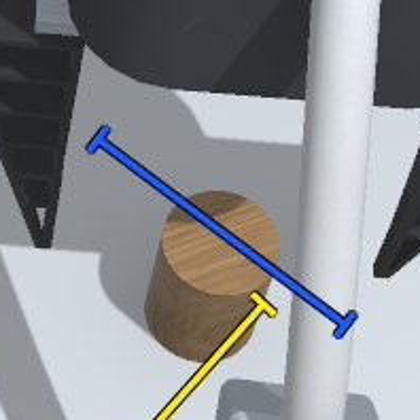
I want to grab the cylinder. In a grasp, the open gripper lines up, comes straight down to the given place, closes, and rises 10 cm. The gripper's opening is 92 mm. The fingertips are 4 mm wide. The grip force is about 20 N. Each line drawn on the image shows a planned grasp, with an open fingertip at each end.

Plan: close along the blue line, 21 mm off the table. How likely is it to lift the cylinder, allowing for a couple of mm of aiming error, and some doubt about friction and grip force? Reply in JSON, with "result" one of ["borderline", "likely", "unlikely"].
{"result": "unlikely"}
